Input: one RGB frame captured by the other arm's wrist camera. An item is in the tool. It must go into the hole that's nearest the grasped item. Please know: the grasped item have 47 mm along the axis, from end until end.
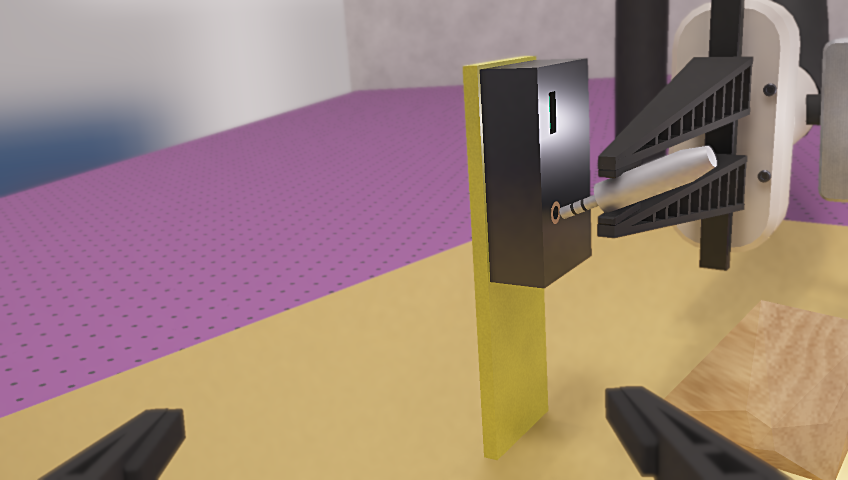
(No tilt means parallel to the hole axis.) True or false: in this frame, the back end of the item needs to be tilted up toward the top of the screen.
False

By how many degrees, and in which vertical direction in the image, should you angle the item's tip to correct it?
22° up

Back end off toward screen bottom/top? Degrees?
Toward screen top, 22°

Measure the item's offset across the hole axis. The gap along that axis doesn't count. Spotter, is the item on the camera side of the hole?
Yes

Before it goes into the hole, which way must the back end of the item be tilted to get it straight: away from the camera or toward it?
The back end must be tilted 6° away from the camera.
